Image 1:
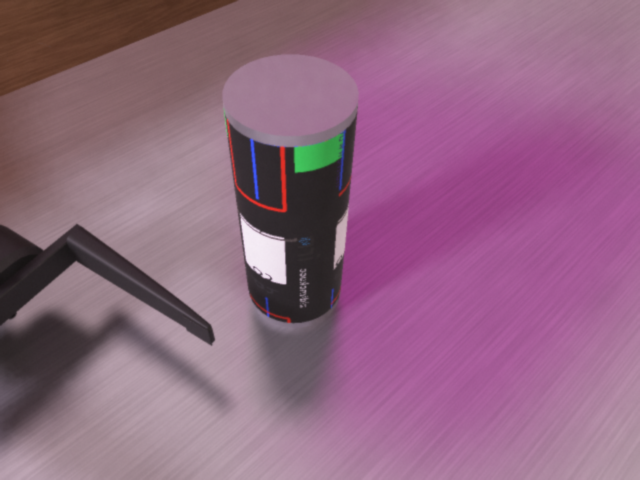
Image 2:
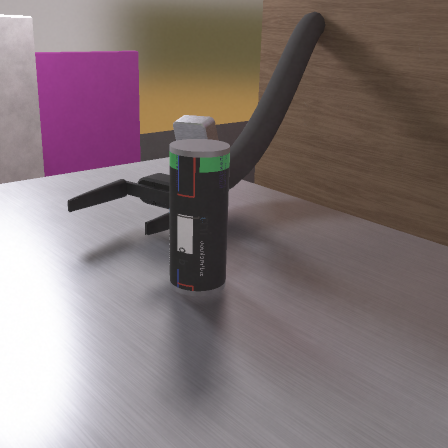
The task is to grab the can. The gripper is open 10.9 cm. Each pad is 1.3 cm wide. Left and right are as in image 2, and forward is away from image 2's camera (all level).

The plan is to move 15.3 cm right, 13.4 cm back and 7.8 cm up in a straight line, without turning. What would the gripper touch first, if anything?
The can
